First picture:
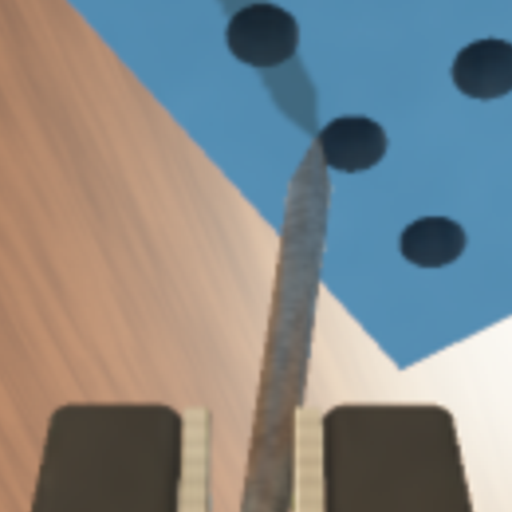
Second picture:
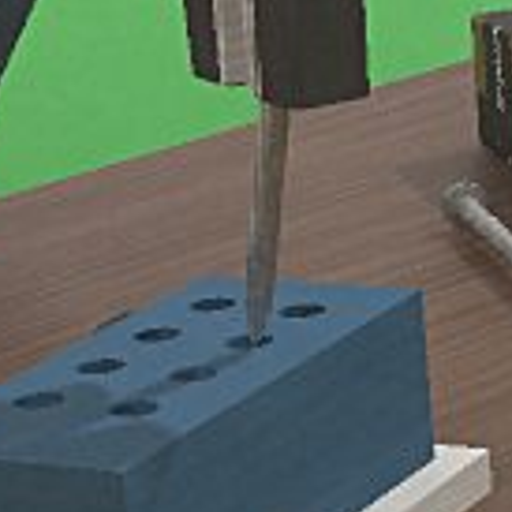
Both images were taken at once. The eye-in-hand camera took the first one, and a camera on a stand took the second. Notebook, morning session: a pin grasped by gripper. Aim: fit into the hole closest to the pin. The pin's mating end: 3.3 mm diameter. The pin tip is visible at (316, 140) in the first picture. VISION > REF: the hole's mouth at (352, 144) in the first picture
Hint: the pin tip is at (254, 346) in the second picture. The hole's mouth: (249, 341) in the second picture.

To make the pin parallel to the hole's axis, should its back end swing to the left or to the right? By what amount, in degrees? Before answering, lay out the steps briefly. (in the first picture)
Leading end at (316, 140)
30 mm back along its center line: (273, 453)
If it were straight, that would be at (327, 417)
The difference has a component of 56.9 px to the left
At about 14.77 px/mm, that's 56.9 / 14.77 = 3.9 mm
Its back end leans asin(3.9 / 30) = 7° that way, so its leading end points to the right
So: 7 deg right
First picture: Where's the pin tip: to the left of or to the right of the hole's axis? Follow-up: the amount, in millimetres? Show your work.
Leading end at (316, 140), hole at (352, 144)
Gap along the axis ≈ 0.2 mm
Pushed straight in, it lands at (316, 138)
Its miss has a component of 35.0 px to the left
Scale that way ≈ 12.89 px/mm
Offset = 35.0 / 12.89 = 2.7 mm
So: 2.7 mm left
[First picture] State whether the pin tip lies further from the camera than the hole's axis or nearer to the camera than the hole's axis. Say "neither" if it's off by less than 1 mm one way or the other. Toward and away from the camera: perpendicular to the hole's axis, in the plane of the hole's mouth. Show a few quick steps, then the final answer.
The first picture: leading end at (316, 140), hole at (352, 144)
The second picture: leading end at (254, 346), hole at (249, 341)
Let g be the gap along the axis, d the offset away from the first picture's camera, and s the offset to the right in the first picture
s ≈ -2.7 mm
In the first picture it looks -0.5 mm out along the axis: 0.61 g + 0.79 d + 0.01 s = -0.5
In the second picture it looks -0.6 mm out along the axis: 0.96 g + 0.13 d + 0.25 s = -0.6
Solving: g = 0.2 mm, d = -0.7 mm
So: neither
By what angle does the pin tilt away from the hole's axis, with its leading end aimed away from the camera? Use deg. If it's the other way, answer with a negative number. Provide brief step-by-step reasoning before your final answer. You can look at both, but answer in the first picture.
If it were straight, the pin would be seen about 37° from end-on
It's seen about 45° from end-on
Its back end leans 45 - 37 = 8° further from the camera, so its leading end points nearer to the camera
So: -8
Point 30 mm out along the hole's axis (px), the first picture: (368, 420)
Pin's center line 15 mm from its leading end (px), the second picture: (265, 217)
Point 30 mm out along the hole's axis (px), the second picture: (222, 79)
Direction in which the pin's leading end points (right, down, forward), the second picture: [-0.08, 0.92, 0.37]
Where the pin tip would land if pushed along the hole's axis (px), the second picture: (254, 348)
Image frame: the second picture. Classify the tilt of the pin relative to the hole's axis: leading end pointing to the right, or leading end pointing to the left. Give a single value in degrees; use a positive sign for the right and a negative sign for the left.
-10
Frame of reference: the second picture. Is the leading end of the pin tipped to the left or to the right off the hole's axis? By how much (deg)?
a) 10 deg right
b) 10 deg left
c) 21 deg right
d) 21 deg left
b
